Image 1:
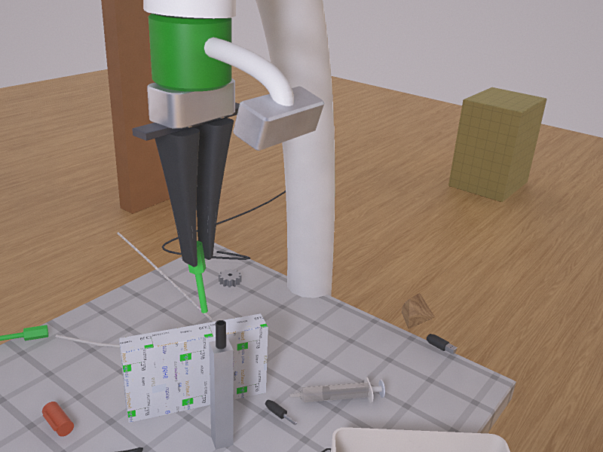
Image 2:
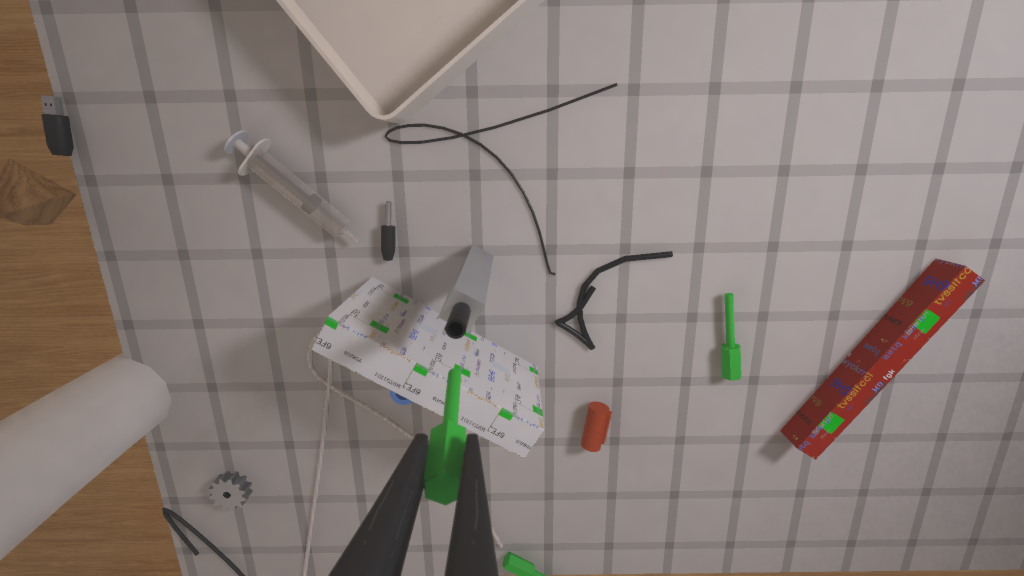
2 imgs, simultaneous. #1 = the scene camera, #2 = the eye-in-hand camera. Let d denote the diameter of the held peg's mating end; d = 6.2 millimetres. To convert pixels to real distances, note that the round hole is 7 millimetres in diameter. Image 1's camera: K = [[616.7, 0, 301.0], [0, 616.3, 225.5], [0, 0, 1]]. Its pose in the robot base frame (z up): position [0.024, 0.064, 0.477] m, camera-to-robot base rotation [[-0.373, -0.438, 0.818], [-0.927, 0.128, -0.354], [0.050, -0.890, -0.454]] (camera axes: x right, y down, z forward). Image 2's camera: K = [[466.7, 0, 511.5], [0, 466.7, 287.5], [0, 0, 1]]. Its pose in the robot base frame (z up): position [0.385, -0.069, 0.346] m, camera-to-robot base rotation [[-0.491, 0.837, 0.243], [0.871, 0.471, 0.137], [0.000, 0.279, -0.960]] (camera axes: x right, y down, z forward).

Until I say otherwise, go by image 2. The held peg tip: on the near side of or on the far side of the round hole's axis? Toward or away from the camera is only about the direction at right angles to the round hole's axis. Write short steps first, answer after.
Image 2: tip at x=454, y=373, round hole at x=455, y=329
Image 1: tip at x=204, y=311, round hole at x=220, y=323
Let g be the gap along the axis, d the offset away from image 2's camera, and s the offset to the right in image 2
s ≈ 5.3 mm
In image 2 it looks 20.1 mm out along the axis: 0.38 g + 0.92 d - 0.03 s = 20.1
In image 1 it looks 11.2 mm out along the axis: 0.81 g + 0.52 d - 0.27 s = 11.2
Solving: g = 2.0 mm, d = 21.2 mm
Answer: far side

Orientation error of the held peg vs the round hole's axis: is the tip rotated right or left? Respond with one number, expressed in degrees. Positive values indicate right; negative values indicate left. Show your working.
Tip at x=454, y=373
50 mm back along its center line: x=448, y=447
If it were straight, that would be at x=438, y=436
The difference has a component of 12.3 px right
At about 2.71 px/mm, that's 12.3 / 2.71 = 4.5 mm
Its tail end leans asin(4.5 / 50) = 5° that way, so its tip points left
Answer: -5

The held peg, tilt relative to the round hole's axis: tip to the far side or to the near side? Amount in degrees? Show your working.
Tip at x=454, y=373
50 mm back along its center line: x=448, y=447
If it were straight, that would be at x=438, y=436
The difference has a component of 9.6 px to the far side
At about 2.35 px/mm, that's 9.6 / 2.35 = 4.1 mm
Its tail end leans asin(4.1 / 50) = 5° that way, so its tip points to the near side
Answer: 5° to the near side
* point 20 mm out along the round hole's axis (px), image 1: x=220, y=304
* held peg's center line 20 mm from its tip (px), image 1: x=201, y=292
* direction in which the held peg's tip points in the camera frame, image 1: [0.07, 0.90, 0.44]
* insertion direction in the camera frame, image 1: [-0.05, 0.89, 0.45]
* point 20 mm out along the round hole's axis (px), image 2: x=450, y=346
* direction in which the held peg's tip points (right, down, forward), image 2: [-0.06, -0.38, 0.92]
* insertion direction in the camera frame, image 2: [0.00, -0.28, 0.96]
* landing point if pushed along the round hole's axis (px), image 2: x=455, y=372
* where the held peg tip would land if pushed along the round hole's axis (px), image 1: x=204, y=313
